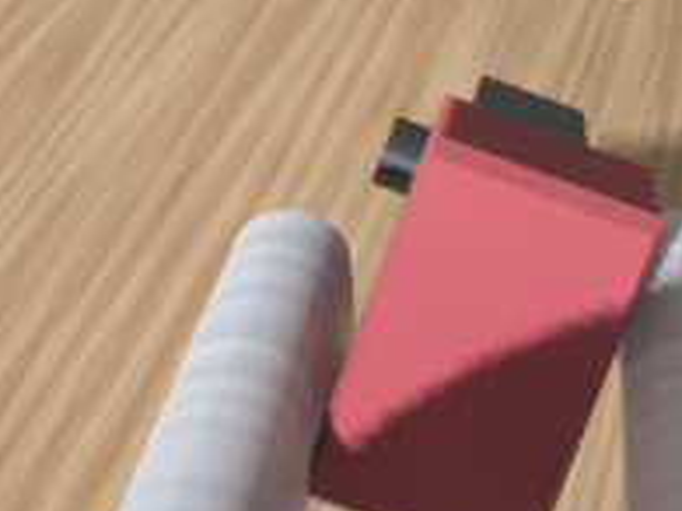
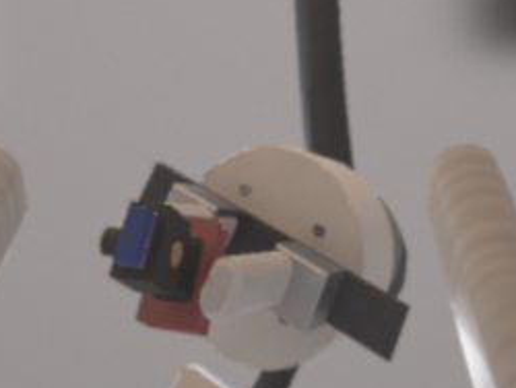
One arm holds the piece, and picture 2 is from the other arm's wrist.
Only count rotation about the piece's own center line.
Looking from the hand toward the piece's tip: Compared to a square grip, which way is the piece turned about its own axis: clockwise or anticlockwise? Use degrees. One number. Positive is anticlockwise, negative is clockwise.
-21.0
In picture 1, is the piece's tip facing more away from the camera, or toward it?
Away
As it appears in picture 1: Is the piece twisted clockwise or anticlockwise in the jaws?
Clockwise
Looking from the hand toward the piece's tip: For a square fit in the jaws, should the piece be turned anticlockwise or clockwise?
Anticlockwise
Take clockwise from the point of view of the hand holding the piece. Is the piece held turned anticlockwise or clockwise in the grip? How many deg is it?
21.0 degrees clockwise
